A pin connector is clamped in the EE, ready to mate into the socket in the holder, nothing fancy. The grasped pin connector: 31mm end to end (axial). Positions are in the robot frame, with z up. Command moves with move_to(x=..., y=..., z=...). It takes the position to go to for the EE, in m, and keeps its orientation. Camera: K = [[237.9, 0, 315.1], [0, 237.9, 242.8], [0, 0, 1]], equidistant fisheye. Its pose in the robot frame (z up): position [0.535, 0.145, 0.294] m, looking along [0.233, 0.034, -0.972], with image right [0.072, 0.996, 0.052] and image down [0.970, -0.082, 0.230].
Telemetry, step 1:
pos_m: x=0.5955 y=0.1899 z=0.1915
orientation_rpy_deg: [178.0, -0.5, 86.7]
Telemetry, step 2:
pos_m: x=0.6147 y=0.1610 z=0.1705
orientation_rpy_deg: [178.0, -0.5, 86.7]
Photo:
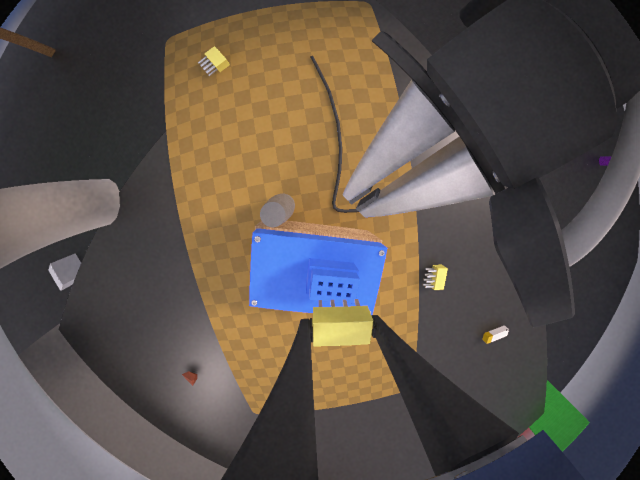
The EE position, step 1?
x=0.5955 y=0.1899 z=0.1915

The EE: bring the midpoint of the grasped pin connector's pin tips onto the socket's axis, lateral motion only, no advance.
move_to(x=0.6180, y=0.1628, z=0.1705)

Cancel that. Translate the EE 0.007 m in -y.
move_to(x=0.6147, y=0.1540, z=0.1705)
